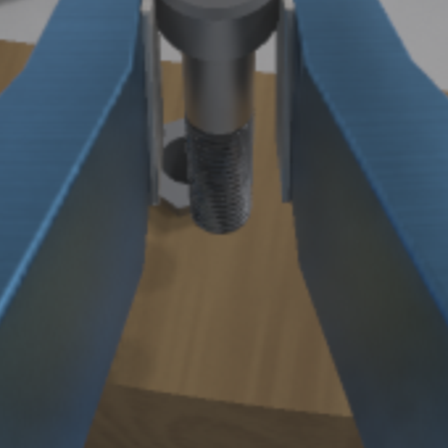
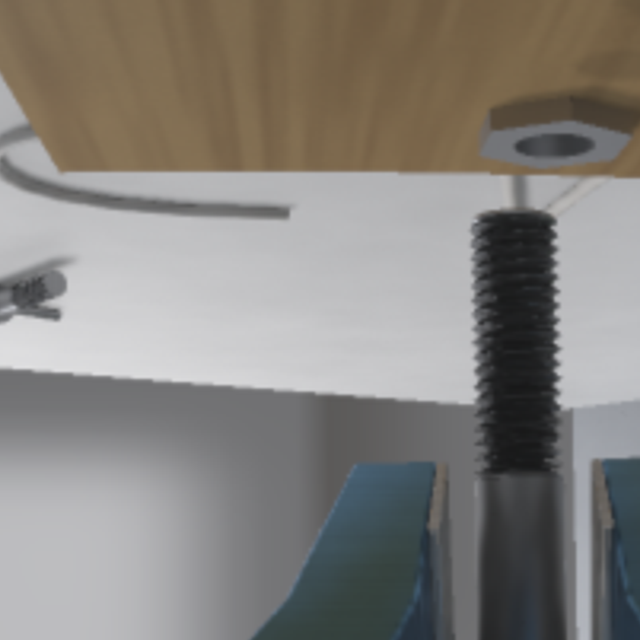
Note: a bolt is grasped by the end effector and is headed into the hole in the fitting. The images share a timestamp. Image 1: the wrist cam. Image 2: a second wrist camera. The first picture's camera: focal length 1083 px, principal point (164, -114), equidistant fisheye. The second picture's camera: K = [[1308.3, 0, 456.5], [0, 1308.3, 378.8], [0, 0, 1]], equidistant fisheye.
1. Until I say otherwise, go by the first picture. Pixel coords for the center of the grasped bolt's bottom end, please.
(220, 209)
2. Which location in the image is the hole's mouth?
(189, 159)
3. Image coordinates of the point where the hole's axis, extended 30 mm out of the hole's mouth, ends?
(181, 27)
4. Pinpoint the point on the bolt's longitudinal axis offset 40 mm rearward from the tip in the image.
(217, 5)
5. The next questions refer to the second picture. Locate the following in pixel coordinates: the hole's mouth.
(554, 146)
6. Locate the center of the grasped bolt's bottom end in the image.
(513, 218)
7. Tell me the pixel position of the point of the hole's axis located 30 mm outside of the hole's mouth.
(563, 438)
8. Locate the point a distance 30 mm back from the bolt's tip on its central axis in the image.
(521, 557)
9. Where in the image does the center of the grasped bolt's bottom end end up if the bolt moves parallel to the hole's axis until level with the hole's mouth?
(510, 97)
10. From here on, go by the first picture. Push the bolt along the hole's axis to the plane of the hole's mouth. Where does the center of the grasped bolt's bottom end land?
(221, 251)
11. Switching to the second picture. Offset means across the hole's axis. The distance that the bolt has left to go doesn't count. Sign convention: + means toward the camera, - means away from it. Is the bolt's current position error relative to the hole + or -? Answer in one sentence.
The error is +.
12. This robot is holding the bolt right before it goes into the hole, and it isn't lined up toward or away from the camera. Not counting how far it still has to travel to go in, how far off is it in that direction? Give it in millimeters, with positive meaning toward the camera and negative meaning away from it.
+15.3 mm
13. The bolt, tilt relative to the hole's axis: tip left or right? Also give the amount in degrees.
0°
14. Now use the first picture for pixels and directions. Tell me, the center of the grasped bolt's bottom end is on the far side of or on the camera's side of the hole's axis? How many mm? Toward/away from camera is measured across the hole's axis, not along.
camera's side, 15.4 mm
